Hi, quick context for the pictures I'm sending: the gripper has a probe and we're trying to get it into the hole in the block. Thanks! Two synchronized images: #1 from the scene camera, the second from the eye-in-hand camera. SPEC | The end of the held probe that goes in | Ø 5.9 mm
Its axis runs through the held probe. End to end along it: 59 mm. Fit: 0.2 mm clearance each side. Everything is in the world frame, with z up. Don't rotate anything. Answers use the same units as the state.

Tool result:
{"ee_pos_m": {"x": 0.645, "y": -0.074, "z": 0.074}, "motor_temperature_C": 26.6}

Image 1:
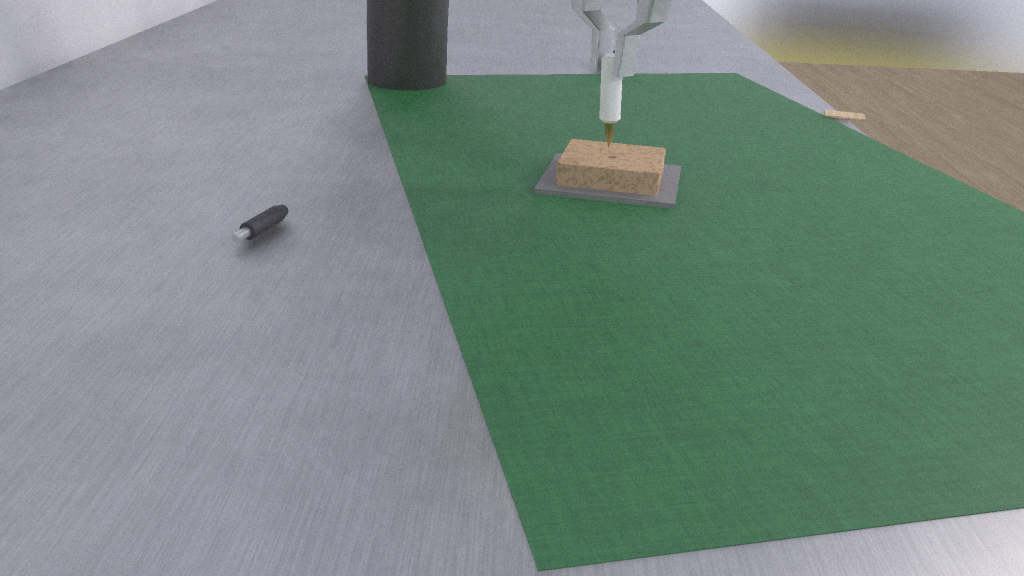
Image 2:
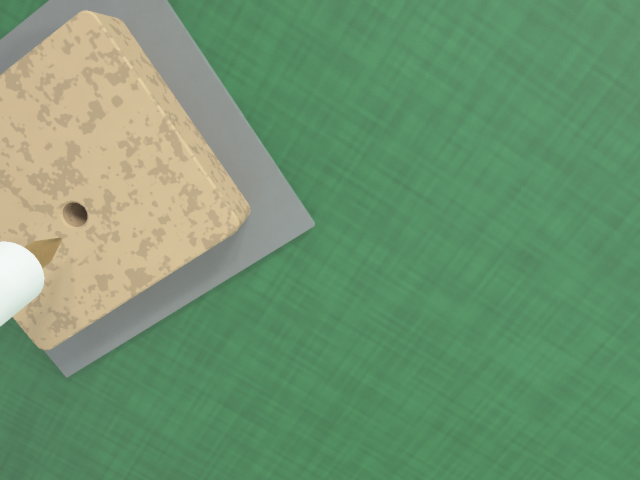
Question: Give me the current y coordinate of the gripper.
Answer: -0.074 m
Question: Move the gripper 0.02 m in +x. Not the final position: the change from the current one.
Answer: {"x": 0.020, "y": 0.000, "z": 0.000}
